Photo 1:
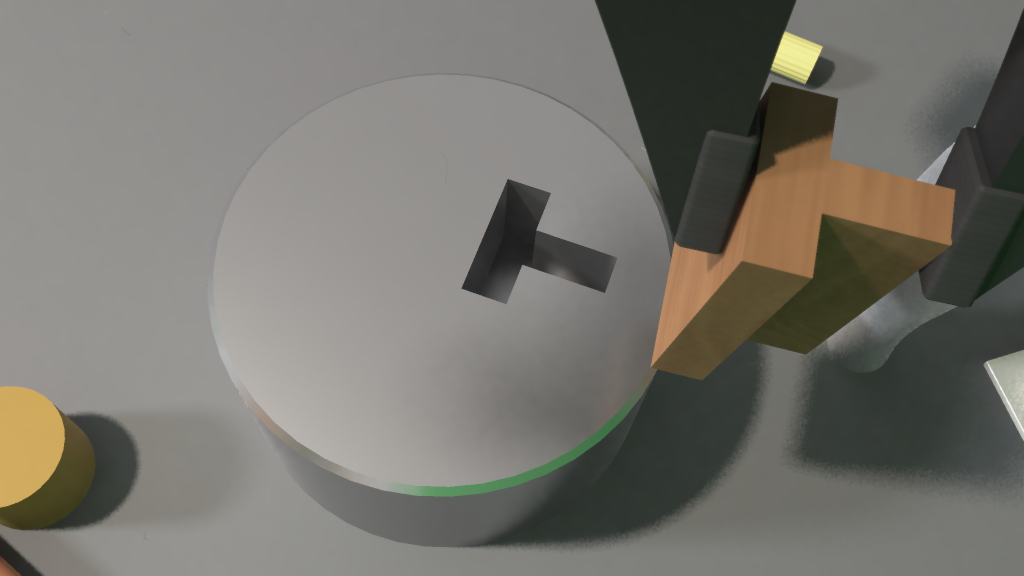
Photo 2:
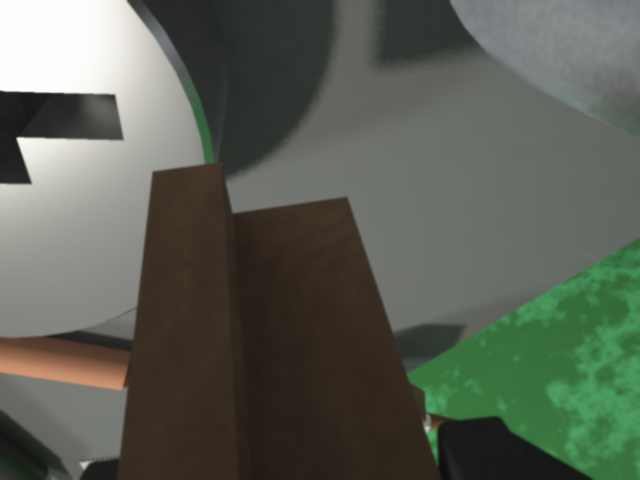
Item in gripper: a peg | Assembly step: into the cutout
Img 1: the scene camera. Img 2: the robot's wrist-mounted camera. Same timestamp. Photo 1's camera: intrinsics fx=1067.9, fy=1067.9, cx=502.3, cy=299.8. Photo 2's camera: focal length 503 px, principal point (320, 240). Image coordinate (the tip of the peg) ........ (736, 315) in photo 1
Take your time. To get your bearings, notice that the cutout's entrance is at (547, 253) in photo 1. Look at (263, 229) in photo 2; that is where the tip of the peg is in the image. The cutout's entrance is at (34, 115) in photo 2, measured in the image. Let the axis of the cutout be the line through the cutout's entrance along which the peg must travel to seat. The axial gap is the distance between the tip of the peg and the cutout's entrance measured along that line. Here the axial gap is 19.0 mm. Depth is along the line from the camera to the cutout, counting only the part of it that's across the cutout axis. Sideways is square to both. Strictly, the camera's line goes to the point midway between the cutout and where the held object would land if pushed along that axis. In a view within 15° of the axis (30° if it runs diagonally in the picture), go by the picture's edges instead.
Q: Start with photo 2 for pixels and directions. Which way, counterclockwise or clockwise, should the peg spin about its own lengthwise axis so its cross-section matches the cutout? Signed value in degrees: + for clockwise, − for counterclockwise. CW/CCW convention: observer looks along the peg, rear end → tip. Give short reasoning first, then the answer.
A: Across its tip, its midline runs from (176, 241) to (347, 216)
Matched to the cutout, that would run from (174, 233) to (346, 224)
So it's rolled about 7° counterclockwise
Answer: 7

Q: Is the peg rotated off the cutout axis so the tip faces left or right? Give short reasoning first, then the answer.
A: Tip at (263, 229)
30 mm back along its center line: (286, 402)
If it were straight, that would be at (263, 393)
The difference has a component of 27.6 px right
At about 8.26 px/mm, that's 27.6 / 8.26 = 3.3 mm
Its rear end leans asin(3.3 / 30) = 6° that way, so its tip points left
Answer: left

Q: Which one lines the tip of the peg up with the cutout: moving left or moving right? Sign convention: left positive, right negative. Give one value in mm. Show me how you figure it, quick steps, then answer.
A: Tip at (263, 229), cutout at (34, 115)
Gap along the axis ≈ 19.0 mm
Pushed straight in, it lands at (263, 166)
Its miss has a component of 232.1 px right
Scale that way ≈ 6.03 px/mm
Offset = 232.1 / 6.03 = 38.5 mm
Answer: 38.5

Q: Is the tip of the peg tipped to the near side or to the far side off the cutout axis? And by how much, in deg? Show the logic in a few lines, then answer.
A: Tip at (263, 229)
30 mm back along its center line: (286, 402)
If it were straight, that would be at (263, 393)
The difference has a component of 6.3 px to the far side
At about 6.03 px/mm, that's 6.3 / 6.03 = 1.0 mm
Its rear end leans asin(1.0 / 30) = 2° that way, so its tip points to the near side
Answer: near side, 2 degrees
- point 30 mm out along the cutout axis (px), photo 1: (559, 178)
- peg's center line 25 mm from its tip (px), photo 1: (782, 267)
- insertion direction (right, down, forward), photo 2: [-0.09, -0.63, 0.77]
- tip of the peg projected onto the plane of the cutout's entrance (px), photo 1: (714, 353)
